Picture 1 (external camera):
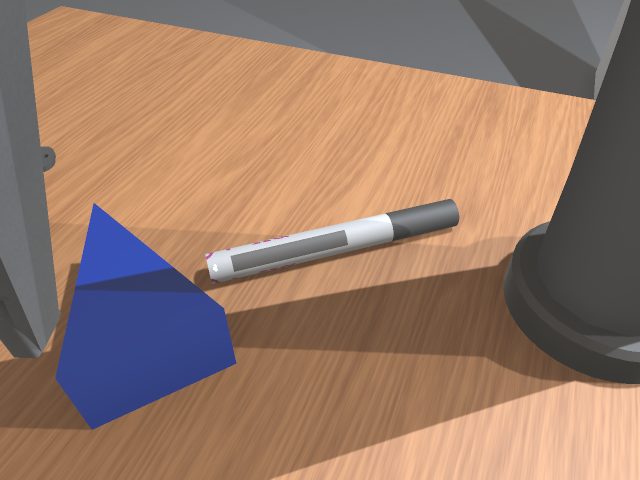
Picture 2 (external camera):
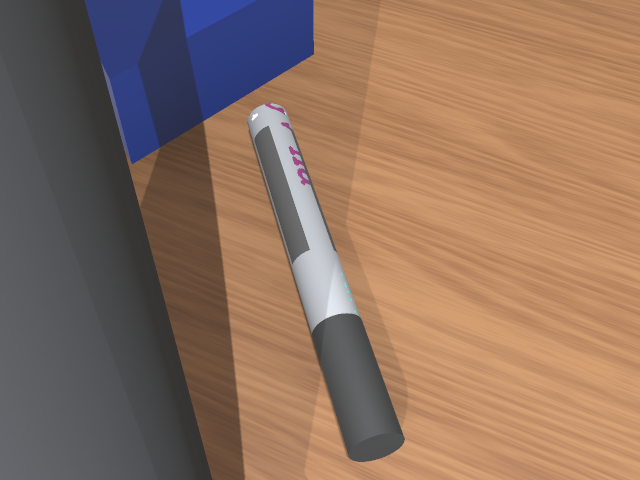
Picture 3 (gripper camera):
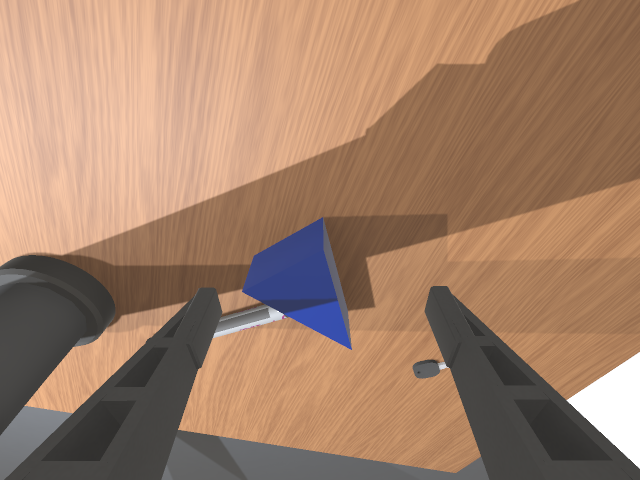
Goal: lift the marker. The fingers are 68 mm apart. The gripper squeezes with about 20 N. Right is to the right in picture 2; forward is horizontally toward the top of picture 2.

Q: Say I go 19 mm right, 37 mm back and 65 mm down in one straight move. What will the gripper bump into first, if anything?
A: Nothing
